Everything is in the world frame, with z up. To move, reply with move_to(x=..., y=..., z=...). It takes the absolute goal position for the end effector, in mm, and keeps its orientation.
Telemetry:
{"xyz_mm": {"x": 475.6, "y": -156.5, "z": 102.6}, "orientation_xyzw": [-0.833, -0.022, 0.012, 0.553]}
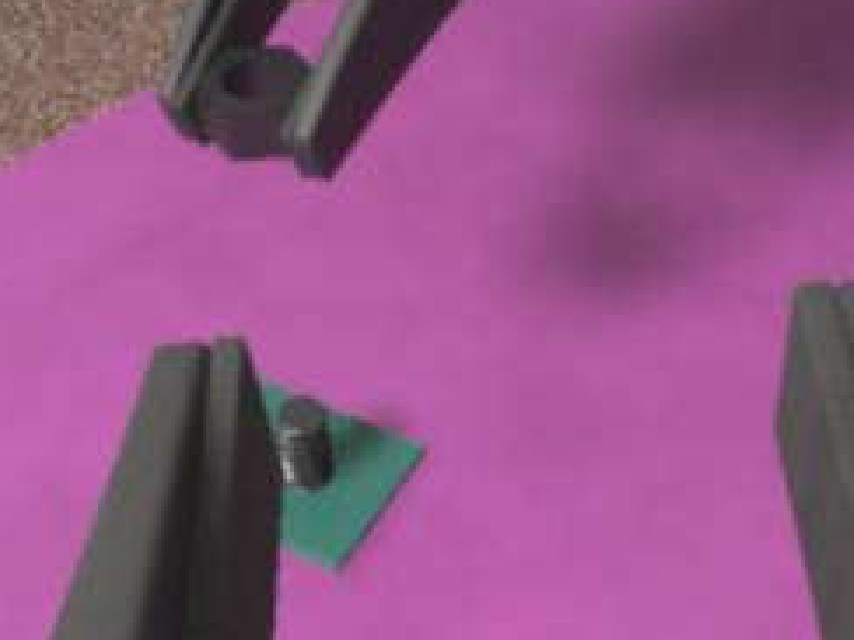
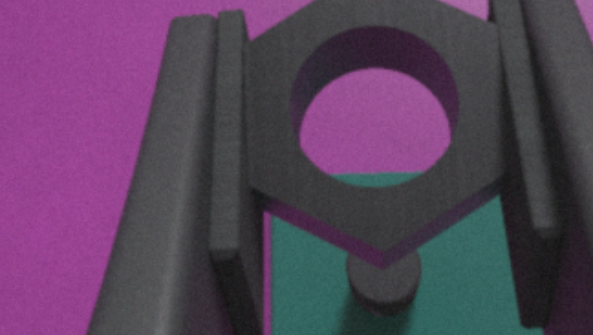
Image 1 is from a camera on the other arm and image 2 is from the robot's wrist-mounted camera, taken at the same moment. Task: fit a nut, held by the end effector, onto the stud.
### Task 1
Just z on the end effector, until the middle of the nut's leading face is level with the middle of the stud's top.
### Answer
move_to(x=475.6, y=-156.5, z=26.5)
